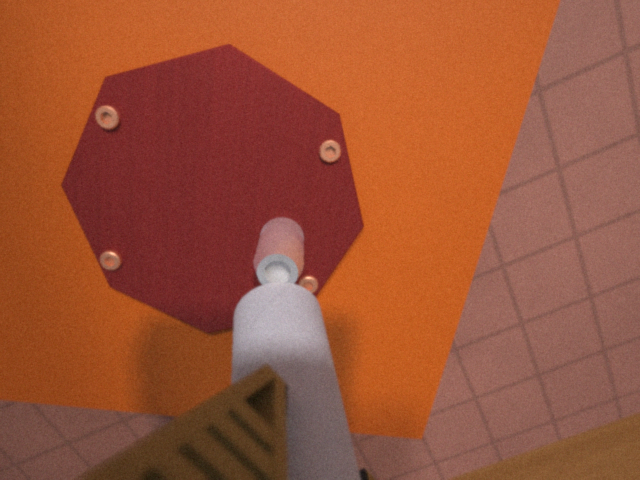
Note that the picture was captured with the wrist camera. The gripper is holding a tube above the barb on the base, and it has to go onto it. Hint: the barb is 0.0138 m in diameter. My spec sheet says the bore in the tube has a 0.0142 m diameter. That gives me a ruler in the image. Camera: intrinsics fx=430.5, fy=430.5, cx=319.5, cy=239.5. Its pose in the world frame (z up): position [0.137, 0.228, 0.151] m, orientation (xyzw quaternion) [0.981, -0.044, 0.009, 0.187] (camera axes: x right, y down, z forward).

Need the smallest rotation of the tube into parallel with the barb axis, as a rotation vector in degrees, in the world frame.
[-9, -6, 0]

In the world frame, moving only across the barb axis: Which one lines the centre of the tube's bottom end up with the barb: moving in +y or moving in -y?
-y

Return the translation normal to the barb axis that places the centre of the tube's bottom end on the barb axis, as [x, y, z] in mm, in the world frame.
[-1.5, -0.9, 0.0]

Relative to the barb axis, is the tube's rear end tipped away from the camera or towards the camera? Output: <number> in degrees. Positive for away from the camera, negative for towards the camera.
8

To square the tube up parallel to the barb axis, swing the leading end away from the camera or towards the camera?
away

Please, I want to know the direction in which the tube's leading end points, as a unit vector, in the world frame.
[-0.10, 0.16, -0.98]

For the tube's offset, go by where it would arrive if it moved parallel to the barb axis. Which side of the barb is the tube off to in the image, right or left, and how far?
Right, 1 mm

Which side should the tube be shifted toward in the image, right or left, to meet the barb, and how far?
Left, 1 mm

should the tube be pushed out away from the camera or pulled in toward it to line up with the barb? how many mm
pushed out away from the camera, 1 mm

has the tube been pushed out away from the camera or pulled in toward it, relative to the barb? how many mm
pulled in toward the camera, 1 mm

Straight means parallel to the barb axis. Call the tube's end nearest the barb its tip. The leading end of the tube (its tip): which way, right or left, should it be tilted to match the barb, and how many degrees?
Right, 8°

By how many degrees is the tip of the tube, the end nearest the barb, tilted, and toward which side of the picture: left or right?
8° to the left

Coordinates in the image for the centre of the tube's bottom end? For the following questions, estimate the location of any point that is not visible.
(277, 316)

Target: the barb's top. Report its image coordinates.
(277, 272)

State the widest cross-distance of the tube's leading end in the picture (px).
87 px

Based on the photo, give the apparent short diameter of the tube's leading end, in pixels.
67 px

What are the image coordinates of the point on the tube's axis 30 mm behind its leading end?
(290, 446)

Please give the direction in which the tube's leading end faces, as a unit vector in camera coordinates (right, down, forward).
[-0.15, -0.50, 0.85]

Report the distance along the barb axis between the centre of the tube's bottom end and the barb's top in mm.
23 mm

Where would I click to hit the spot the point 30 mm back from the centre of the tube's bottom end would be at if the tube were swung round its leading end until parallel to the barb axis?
(266, 426)

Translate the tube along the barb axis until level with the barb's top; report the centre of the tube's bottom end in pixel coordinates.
(283, 269)

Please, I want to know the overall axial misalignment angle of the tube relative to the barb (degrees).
11 deg
